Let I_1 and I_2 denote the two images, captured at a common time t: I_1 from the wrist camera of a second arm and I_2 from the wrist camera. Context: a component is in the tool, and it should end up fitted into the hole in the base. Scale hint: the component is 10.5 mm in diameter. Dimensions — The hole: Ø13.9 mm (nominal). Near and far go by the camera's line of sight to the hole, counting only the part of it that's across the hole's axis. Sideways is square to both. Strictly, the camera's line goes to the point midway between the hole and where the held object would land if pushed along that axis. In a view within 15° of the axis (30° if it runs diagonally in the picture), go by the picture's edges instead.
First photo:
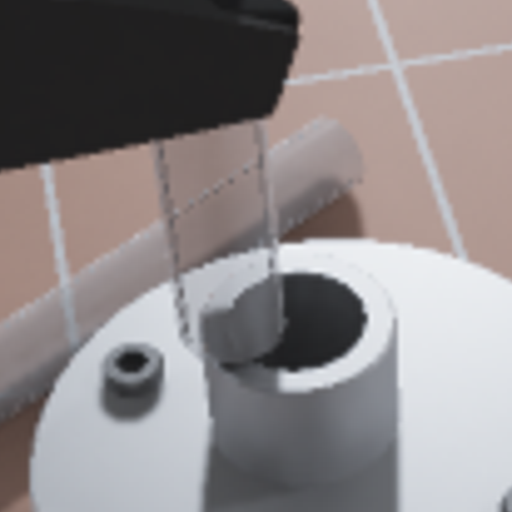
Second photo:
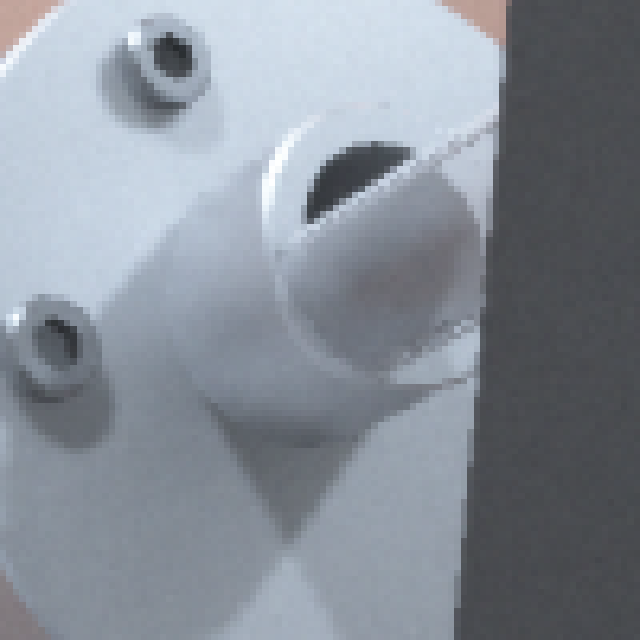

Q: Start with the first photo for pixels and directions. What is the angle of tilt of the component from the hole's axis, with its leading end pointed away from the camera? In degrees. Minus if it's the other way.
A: 0

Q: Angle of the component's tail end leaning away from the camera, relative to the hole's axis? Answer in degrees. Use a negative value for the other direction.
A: 0

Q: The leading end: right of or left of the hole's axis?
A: left

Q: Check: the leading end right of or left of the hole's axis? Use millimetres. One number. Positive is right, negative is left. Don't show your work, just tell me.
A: -6

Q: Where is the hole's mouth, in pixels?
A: [296, 320]

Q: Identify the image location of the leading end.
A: [231, 325]

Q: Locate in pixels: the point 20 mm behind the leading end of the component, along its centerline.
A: [213, 171]

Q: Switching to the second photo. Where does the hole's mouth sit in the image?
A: [396, 242]

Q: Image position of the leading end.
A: [348, 299]

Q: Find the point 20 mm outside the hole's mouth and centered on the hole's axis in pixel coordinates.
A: [581, 132]

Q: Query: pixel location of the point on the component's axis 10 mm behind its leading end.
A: [436, 248]

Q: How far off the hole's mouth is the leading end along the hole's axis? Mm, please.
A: 1 mm

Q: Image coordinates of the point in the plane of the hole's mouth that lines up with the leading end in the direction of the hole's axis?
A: [341, 303]

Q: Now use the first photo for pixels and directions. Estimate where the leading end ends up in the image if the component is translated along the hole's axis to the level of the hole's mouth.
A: [232, 331]

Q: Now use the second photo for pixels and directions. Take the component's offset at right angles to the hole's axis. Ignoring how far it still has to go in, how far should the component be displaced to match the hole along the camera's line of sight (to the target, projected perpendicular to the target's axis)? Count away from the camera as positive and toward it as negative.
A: +6 mm
